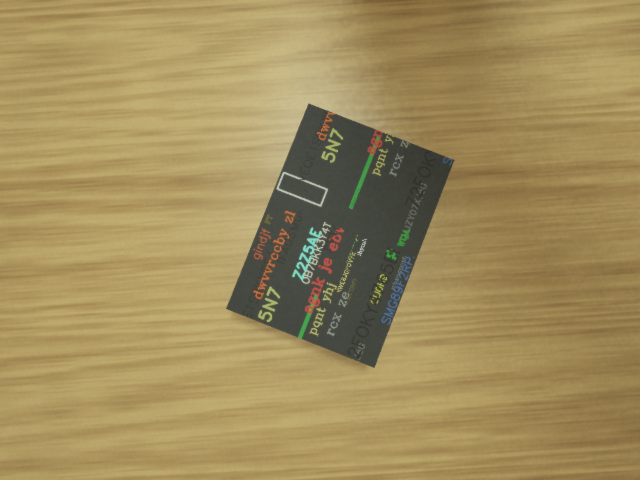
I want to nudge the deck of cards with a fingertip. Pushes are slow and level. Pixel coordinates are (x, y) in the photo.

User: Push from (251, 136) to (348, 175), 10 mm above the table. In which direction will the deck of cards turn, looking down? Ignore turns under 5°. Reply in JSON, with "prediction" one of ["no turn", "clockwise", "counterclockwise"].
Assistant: {"prediction": "clockwise"}
